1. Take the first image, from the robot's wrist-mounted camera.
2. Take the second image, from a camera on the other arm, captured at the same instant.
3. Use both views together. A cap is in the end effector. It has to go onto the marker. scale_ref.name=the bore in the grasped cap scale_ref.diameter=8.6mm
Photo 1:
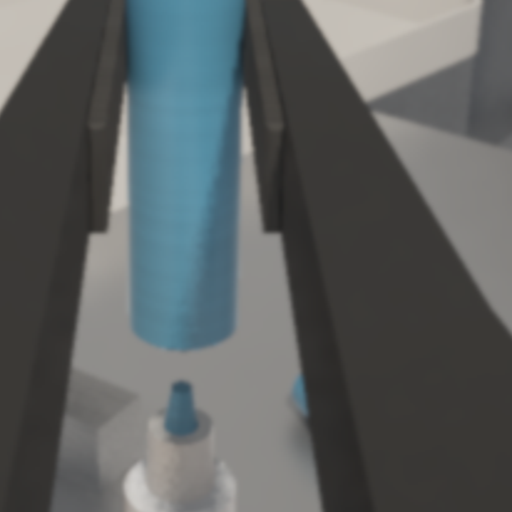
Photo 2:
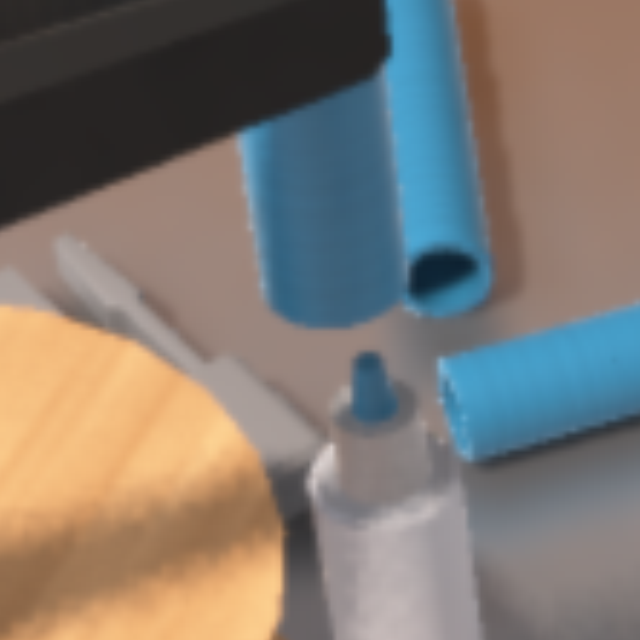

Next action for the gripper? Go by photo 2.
Shift the cap 1.5 mm to the right and 0.5 mm further from the camera. Then guide it straight on.
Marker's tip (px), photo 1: [181, 387]
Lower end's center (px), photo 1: [183, 323]
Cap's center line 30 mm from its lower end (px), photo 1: [185, 44]
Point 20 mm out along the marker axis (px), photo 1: [184, 218]
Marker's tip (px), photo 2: [367, 361]
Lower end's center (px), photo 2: [335, 283]
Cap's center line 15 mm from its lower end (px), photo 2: [314, 126]
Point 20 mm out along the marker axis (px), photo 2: [338, 162]
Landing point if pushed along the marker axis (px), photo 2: [348, 369]
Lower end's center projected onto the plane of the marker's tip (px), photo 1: [182, 396]
